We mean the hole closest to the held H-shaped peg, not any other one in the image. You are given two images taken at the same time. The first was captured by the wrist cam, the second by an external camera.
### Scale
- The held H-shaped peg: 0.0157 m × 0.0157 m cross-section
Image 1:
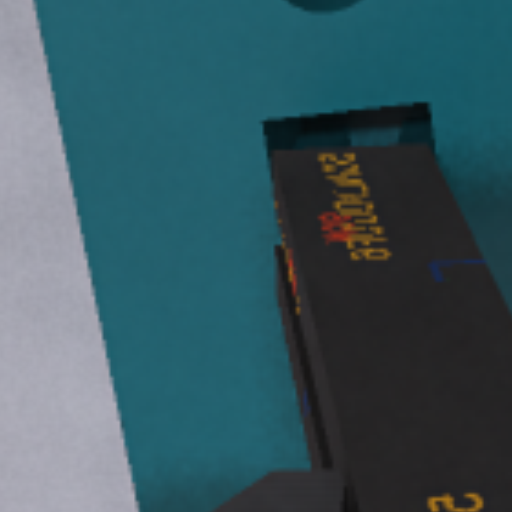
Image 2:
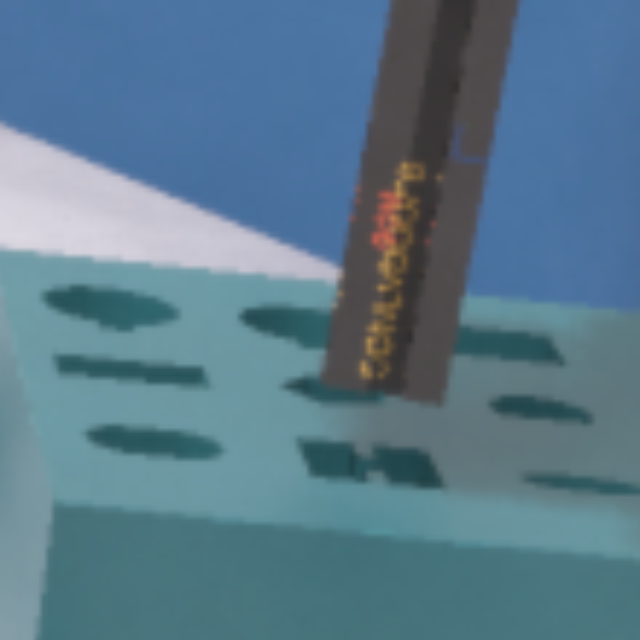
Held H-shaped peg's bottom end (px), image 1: (351, 220)
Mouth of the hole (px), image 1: (356, 192)
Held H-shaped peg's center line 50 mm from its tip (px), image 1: (425, 446)
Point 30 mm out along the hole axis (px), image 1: (325, 286)
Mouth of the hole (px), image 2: (369, 463)
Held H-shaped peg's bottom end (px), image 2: (380, 392)
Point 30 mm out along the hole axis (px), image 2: (401, 243)
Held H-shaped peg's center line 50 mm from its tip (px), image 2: (451, 16)
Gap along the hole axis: 9.6 mm
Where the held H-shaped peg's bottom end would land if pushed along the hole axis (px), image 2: (370, 462)
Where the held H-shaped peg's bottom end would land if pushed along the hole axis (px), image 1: (359, 193)

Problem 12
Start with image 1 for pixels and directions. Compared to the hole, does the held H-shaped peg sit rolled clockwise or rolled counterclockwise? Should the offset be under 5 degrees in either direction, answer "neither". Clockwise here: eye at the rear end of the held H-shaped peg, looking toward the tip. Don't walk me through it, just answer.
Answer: Clockwise

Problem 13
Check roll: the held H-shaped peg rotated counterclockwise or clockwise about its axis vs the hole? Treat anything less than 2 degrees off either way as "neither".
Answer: Clockwise

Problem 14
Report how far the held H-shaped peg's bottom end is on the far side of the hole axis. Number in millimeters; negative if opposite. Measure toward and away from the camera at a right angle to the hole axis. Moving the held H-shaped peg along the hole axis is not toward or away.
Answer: 0.0

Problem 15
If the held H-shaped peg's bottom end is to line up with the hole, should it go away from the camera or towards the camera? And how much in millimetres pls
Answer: 0.0 mm

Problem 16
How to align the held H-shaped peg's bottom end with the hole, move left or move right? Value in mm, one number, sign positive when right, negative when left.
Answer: -0.3

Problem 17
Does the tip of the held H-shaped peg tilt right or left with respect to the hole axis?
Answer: Left

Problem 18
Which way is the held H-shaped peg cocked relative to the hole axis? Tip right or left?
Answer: Left
